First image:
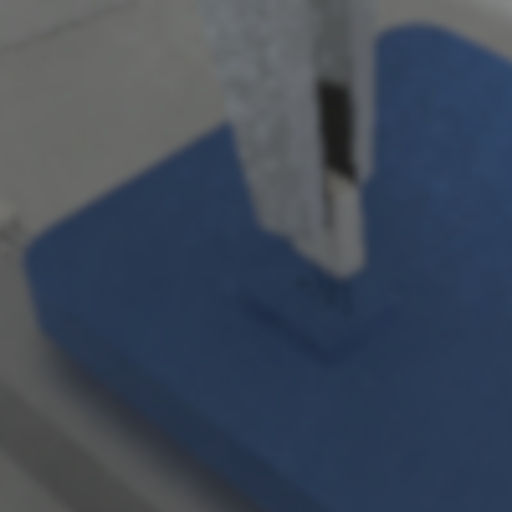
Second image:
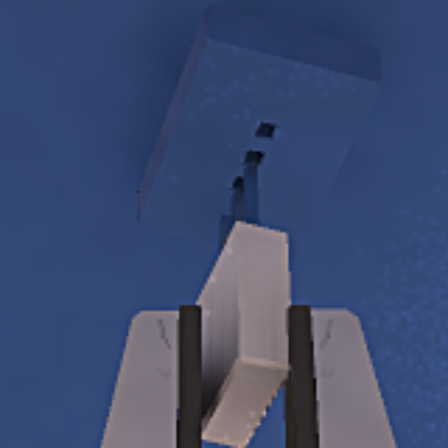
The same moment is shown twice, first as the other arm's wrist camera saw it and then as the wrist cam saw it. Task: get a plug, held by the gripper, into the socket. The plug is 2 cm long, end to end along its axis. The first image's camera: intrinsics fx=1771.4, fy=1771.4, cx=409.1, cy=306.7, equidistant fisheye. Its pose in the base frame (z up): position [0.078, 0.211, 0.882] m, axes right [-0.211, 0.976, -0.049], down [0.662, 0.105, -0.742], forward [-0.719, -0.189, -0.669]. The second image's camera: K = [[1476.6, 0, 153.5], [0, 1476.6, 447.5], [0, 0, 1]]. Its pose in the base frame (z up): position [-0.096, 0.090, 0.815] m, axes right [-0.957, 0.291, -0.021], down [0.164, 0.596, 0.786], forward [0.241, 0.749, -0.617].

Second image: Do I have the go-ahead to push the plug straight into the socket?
No. Shift the plug 1.2 mm to the right and 3.1 mm toward the viewer. Then slide it straight in.
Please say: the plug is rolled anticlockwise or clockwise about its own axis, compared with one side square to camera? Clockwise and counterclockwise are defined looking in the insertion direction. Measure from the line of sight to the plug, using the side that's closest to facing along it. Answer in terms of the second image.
Clockwise
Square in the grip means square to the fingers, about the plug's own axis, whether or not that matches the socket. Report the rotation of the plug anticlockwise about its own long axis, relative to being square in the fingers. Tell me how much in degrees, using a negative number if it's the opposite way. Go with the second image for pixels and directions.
-19.1
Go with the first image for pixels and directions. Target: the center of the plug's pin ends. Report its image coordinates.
x=334, y=302
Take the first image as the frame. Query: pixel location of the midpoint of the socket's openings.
x=316, y=291
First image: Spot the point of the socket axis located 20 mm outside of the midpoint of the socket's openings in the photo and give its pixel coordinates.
x=302, y=165
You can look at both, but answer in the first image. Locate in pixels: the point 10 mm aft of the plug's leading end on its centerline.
x=328, y=241
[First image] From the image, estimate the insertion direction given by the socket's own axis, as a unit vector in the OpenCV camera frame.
[0.05, 0.74, 0.67]
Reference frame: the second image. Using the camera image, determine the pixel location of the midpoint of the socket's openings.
x=253, y=158
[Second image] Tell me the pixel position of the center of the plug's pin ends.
x=238, y=194
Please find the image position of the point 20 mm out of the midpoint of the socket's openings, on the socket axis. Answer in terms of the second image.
x=260, y=375
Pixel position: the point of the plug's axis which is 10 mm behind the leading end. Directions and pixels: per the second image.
x=240, y=295
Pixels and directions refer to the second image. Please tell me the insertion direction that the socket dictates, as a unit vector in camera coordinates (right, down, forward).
[0.02, -0.79, 0.62]
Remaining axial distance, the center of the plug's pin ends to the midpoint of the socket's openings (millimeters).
0.2 mm
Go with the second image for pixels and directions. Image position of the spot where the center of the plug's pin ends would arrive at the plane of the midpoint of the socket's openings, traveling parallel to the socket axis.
x=237, y=192
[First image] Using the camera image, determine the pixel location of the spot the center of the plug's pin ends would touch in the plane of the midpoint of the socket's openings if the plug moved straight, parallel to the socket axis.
x=334, y=303
